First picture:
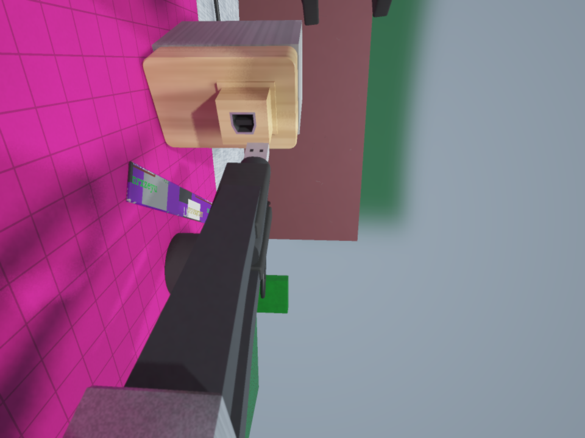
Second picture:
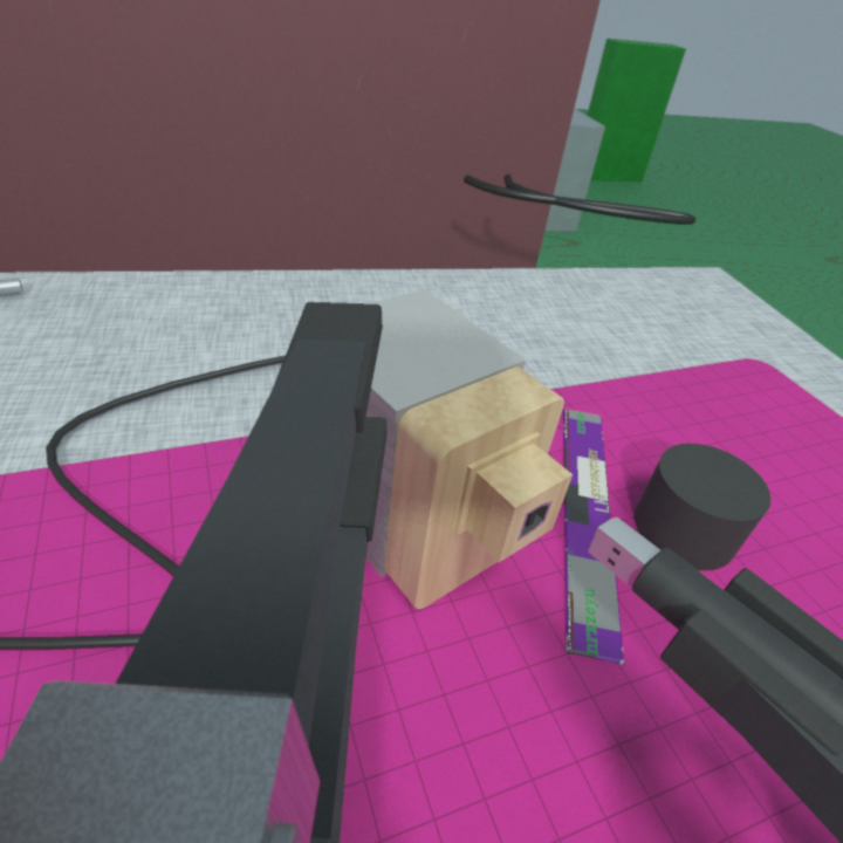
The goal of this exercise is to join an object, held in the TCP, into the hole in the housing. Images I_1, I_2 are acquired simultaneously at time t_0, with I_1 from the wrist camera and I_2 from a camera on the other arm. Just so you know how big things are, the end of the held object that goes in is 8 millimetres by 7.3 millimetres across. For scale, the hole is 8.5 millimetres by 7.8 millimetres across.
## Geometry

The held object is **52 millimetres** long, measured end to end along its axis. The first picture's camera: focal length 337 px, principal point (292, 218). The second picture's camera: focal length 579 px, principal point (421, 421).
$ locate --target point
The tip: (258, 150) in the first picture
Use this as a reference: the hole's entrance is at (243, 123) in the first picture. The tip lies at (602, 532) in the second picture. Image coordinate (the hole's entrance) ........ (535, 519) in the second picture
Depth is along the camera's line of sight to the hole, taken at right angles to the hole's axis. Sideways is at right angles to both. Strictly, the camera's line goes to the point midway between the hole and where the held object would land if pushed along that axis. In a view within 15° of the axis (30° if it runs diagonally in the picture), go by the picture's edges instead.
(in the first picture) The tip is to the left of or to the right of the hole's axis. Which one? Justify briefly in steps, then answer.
Tip at (258, 150), hole at (243, 123)
Gap along the axis ≈ 14.7 mm
Pushed straight in, it lands at (263, 132)
Its miss has a component of 21.4 px to the right
Scale that way ≈ 2.49 px/mm
Offset = 21.4 / 2.49 = 8.6 mm
So: Right
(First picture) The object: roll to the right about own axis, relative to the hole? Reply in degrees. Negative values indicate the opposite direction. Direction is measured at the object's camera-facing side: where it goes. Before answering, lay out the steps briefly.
Across its tip, its midline runs from (248, 150) to (269, 151)
Matched to the hole, that would run from (248, 150) to (269, 150)
So it's rolled about 2° to the right
So: 2
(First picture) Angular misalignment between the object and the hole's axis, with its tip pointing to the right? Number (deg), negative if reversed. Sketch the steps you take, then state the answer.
Tip at (258, 150)
10 mm back along its center line: (255, 165)
If it were straight, that would be at (255, 165)
The difference has a component of 1.0 px to the right
At about 2.83 px/mm, that's 1.0 / 2.83 = 0.4 mm
Its back end leans asin(0.4 / 10) = 2° that way, so its tip points to the left
So: -2
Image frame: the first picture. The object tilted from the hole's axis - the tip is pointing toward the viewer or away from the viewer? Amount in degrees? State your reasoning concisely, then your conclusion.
Tip at (258, 150)
10 mm back along its center line: (255, 165)
If it were straight, that would be at (255, 165)
The difference has a component of 0.3 px away from the viewer
At about 2.32 px/mm, that's 0.3 / 2.32 = 0.1 mm
Its back end leans asin(0.1 / 10) = 1° that way, so its tip points toward the viewer
So: 1 degree toward
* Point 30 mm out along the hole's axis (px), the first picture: (229, 164)
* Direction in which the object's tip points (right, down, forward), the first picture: [0.03, -0.69, 0.73]
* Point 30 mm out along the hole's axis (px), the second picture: (637, 611)
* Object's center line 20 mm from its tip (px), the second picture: (682, 595)
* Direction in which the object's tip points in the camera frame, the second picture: [-0.62, -0.53, 0.58]
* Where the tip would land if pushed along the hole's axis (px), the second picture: (554, 490)
